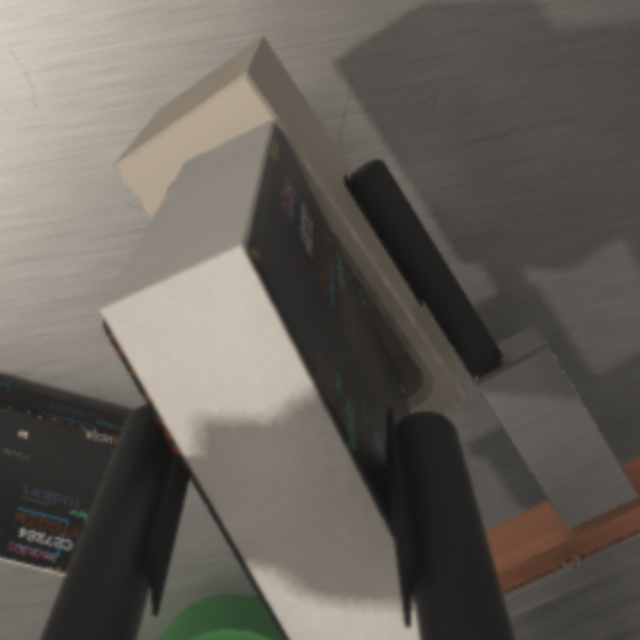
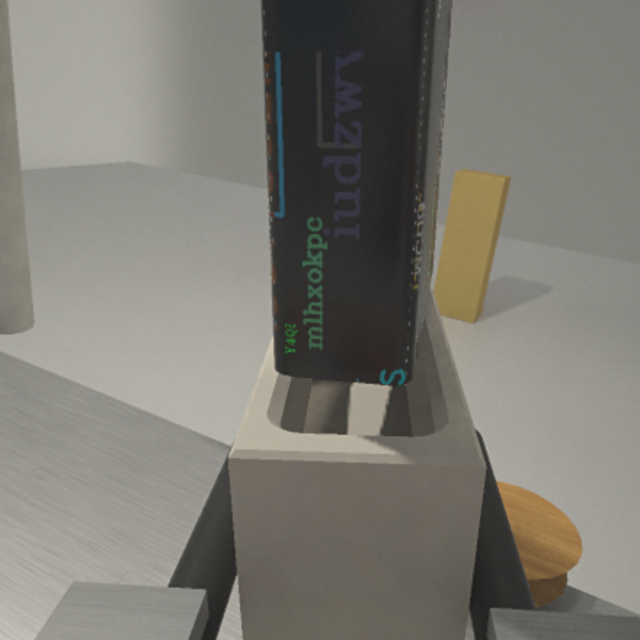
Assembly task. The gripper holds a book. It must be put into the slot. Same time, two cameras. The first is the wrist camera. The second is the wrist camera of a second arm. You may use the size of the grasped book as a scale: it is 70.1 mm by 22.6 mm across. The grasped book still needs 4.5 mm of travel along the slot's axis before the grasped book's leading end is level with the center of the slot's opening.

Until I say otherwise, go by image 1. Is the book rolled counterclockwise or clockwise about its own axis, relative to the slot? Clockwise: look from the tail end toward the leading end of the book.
clockwise
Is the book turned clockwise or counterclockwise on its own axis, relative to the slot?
clockwise
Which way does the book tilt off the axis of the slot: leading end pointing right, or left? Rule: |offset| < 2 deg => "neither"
neither
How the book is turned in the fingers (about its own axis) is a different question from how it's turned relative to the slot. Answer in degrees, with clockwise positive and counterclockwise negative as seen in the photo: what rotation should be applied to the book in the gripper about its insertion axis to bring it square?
+26°
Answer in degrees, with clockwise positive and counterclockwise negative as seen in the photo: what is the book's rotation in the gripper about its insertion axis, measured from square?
-26°
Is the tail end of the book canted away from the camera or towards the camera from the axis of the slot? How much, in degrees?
towards, 1 deg
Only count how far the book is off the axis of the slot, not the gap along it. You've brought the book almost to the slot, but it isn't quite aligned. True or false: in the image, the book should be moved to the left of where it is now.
False
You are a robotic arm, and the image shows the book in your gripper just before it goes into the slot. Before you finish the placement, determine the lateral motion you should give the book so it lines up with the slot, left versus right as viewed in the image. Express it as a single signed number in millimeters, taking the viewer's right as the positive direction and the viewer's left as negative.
+0.8 mm
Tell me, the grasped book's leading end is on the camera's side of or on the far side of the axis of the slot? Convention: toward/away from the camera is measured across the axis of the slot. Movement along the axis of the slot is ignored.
camera's side
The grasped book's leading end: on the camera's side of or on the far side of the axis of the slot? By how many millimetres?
camera's side, 4.8 mm
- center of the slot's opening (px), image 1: [302, 295]
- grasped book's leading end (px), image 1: [299, 282]
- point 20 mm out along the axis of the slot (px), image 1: [301, 330]
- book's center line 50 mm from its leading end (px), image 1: [294, 381]
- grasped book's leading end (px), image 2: [370, 307]
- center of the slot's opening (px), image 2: [359, 335]
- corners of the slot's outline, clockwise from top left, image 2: [314, 280], [409, 282], [438, 430], [276, 425]
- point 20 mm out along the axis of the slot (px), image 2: [361, 238]
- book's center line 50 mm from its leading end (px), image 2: [378, 37]
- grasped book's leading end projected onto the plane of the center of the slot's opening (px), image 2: [369, 327]
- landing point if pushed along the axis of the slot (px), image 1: [299, 276]
